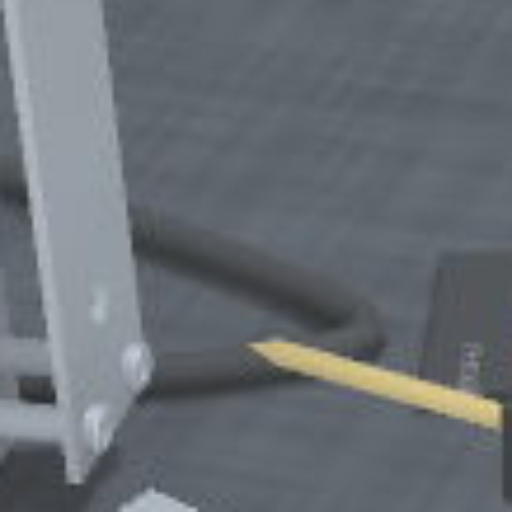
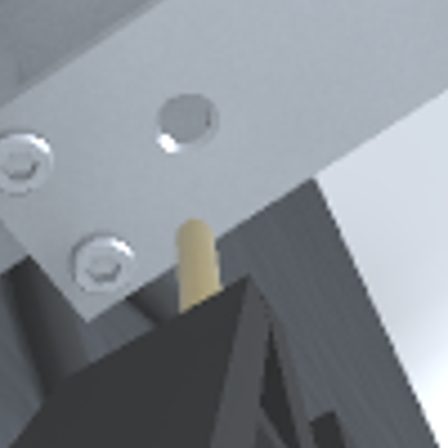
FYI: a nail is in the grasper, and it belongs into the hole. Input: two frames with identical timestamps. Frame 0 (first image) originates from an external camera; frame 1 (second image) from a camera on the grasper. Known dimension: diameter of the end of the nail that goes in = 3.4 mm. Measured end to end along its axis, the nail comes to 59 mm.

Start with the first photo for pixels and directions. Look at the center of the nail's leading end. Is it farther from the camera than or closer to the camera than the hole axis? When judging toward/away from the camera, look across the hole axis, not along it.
Closer
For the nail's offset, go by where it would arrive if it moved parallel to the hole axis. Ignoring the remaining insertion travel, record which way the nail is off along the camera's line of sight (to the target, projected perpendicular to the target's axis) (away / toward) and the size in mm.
Toward, 2 mm
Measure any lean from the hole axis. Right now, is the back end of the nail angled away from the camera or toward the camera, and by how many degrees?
Toward the camera, 13 degrees
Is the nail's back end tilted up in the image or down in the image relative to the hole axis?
Down
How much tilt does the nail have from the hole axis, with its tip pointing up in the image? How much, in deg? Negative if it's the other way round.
9
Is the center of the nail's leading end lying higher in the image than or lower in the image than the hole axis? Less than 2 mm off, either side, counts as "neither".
Lower
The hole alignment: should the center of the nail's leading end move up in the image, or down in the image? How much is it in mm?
4 mm up
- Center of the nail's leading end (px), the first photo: [249, 344]
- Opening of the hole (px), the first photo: [97, 302]
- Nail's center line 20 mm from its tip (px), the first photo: [375, 380]
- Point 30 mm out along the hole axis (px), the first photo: [308, 322]
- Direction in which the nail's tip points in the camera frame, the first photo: [-0.89, -0.22, 0.39]
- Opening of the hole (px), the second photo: [186, 123]
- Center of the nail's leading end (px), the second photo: [193, 220]
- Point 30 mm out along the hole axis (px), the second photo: [248, 280]
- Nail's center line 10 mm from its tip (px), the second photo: [196, 256]
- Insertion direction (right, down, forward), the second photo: [-0.17, -0.44, 0.88]
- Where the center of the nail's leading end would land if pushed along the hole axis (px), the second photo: [152, 106]
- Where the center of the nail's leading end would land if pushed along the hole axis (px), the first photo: [89, 328]
